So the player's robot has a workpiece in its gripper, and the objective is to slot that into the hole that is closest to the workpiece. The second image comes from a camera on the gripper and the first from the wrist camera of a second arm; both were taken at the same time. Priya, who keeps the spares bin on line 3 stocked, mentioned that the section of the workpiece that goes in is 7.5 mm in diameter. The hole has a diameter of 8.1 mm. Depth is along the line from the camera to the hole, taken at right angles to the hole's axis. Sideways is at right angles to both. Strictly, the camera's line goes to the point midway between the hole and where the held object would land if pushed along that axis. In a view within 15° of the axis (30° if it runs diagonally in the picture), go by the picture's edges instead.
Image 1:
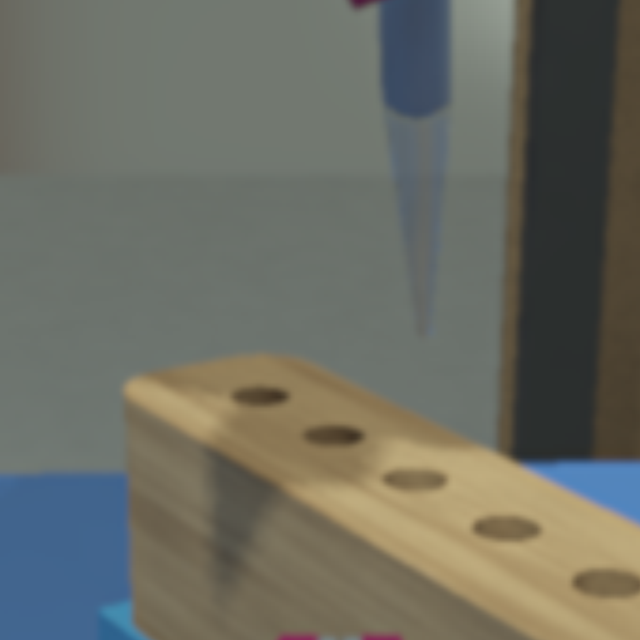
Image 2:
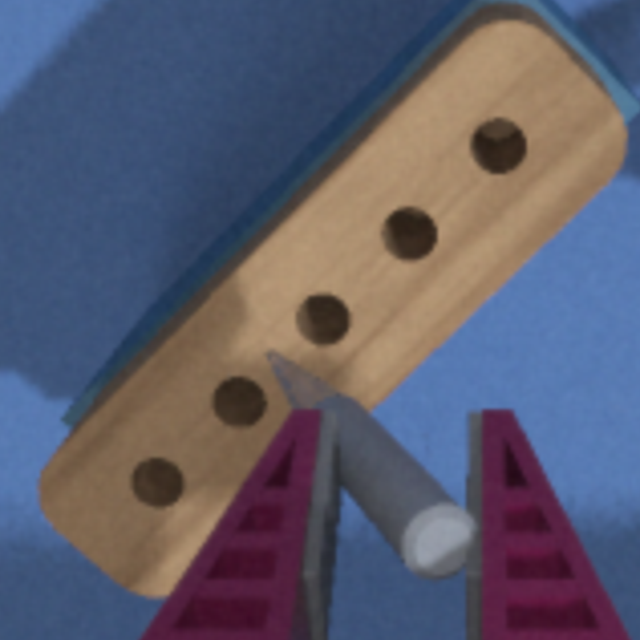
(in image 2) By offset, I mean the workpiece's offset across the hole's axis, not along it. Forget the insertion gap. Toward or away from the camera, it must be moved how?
Toward the camera
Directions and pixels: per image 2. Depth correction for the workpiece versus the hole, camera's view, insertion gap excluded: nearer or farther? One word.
nearer
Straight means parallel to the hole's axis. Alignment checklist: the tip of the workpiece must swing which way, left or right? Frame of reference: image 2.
right
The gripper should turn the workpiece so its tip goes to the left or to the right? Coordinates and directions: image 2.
So the tip goes to the right.
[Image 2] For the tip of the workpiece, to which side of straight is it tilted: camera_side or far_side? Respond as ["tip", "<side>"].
["tip", "far_side"]
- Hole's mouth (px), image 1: [415, 479]
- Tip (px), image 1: [423, 334]
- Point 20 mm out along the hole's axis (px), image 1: [419, 321]
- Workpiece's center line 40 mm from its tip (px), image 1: [415, 39]
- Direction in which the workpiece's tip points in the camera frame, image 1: [0.01, 0.73, 0.69]
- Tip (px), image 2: [271, 354]
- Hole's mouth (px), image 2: [323, 319]
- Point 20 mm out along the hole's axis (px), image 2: [308, 359]
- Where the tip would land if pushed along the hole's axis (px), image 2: [286, 321]
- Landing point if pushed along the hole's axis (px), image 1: [420, 464]
